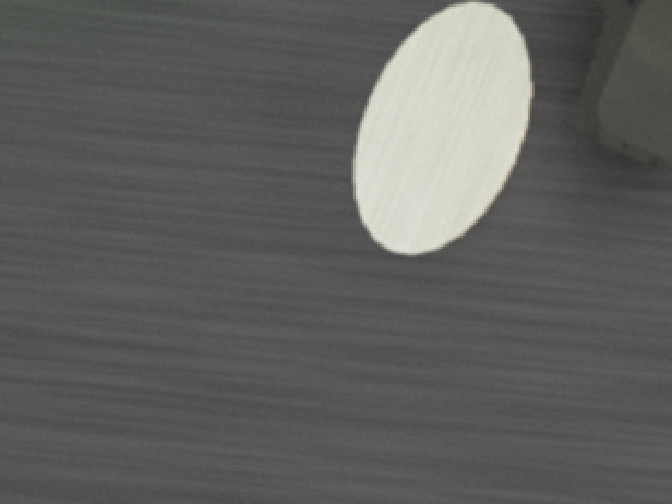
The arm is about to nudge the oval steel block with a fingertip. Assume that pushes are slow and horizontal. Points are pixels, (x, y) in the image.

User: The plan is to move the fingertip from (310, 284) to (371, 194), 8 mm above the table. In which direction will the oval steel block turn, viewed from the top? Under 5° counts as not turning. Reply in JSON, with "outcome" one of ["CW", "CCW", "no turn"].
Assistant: {"outcome": "no turn"}
